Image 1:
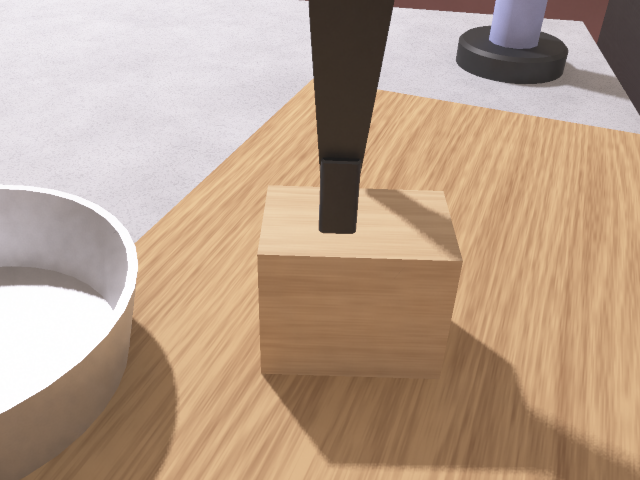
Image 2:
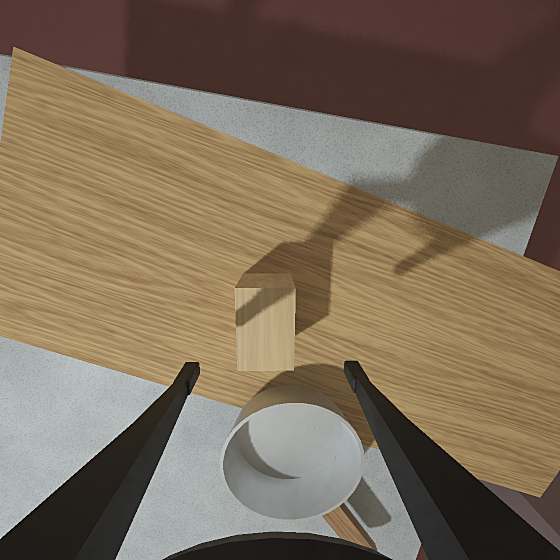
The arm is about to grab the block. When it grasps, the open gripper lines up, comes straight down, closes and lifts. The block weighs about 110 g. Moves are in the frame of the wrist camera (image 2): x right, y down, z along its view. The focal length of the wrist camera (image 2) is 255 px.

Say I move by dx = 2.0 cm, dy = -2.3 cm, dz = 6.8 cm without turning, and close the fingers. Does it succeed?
No.

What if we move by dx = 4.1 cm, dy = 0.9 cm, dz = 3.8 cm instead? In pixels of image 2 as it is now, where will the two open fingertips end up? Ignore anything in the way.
(266, 363) and (382, 361)

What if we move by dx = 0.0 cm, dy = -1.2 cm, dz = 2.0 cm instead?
(208, 342) and (337, 342)
